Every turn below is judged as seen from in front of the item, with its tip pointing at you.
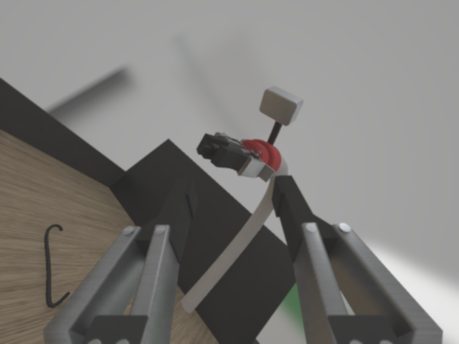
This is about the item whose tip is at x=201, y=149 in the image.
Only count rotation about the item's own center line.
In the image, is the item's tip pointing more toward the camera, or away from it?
Toward
